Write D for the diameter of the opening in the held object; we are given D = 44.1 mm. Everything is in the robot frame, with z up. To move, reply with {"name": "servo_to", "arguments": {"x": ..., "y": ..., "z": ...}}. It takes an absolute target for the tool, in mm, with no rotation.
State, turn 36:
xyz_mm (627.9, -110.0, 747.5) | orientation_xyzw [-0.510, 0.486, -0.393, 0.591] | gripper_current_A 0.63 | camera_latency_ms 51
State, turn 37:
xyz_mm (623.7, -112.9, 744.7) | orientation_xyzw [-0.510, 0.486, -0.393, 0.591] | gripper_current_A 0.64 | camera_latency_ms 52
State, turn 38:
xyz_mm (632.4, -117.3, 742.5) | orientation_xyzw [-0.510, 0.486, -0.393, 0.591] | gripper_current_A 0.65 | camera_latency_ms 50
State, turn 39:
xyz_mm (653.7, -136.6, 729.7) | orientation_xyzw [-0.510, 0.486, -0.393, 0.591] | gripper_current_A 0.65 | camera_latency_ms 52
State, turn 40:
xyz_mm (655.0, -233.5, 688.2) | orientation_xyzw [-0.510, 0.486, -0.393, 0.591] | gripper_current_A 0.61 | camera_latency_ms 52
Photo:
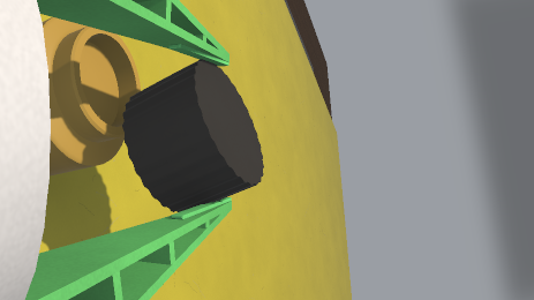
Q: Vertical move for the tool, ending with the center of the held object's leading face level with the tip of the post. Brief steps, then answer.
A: Now at (655.0, -233.5, 688.2)
Move by (0.0, 0.0, -11.1)
x: 655.0 + 0.0 = 655.0
y: -233.5 + 0.0 = -233.5
z: 688.2 - 11.1 = 677.1
Answer: {"name": "servo_to", "arguments": {"x": 655.0, "y": -233.5, "z": 677.1}}
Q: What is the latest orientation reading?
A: [-0.510, 0.486, -0.393, 0.591]
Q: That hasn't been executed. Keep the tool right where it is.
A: {"name": "servo_to", "arguments": {"x": 655.0, "y": -233.5, "z": 688.2}}
